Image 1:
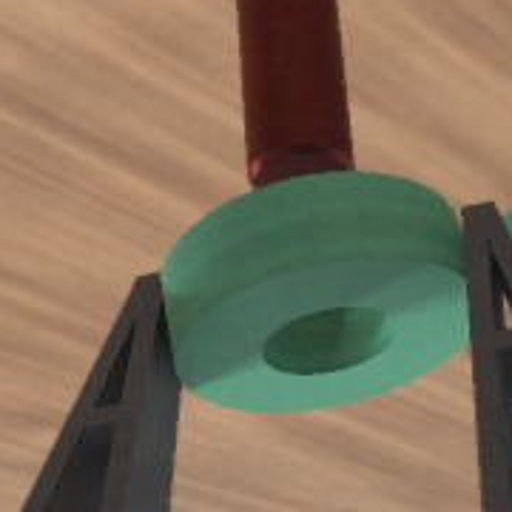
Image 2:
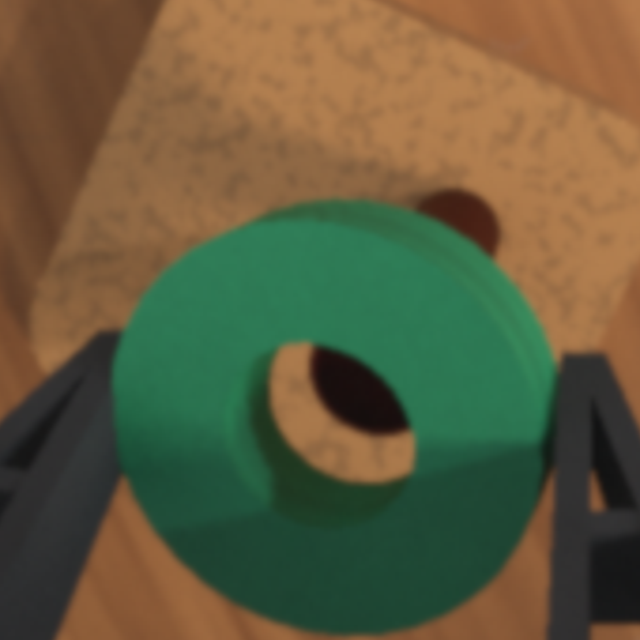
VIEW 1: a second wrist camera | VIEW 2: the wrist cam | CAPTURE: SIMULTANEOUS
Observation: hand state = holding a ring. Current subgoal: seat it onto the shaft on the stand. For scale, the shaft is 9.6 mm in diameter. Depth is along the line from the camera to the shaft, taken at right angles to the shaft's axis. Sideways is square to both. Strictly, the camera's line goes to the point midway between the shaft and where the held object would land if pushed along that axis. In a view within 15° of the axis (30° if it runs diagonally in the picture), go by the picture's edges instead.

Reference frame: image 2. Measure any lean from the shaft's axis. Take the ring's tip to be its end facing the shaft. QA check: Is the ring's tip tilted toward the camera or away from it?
The tip is tilted 3° toward the camera.

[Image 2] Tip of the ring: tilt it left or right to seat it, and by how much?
Left by 6°

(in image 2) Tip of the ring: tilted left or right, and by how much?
Right by 6°
